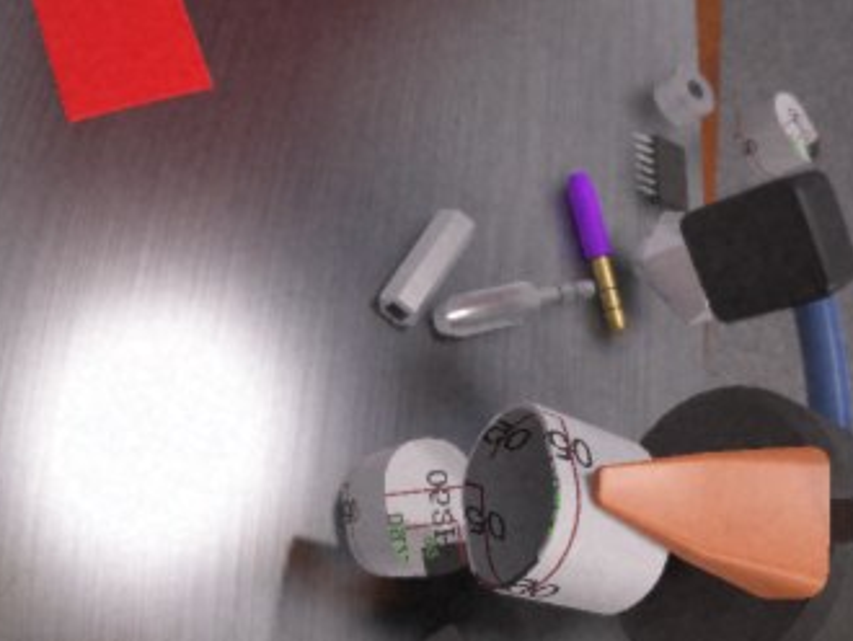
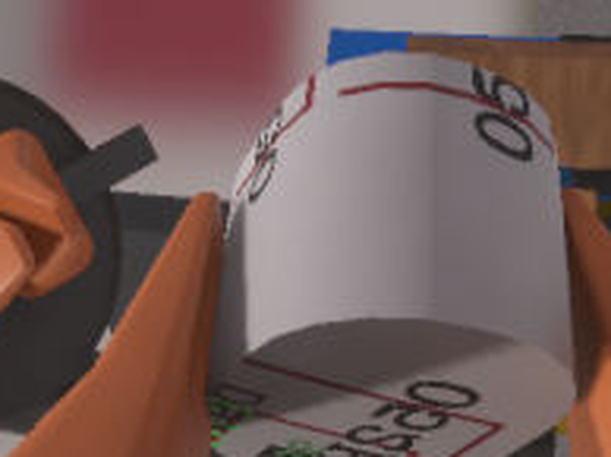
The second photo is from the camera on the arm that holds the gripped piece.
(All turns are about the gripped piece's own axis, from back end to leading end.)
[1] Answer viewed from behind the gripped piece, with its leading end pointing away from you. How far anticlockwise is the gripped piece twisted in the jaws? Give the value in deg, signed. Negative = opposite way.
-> -26

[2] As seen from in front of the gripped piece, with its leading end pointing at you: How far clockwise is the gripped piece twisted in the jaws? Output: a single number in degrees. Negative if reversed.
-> -26

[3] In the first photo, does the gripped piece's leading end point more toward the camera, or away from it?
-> Toward
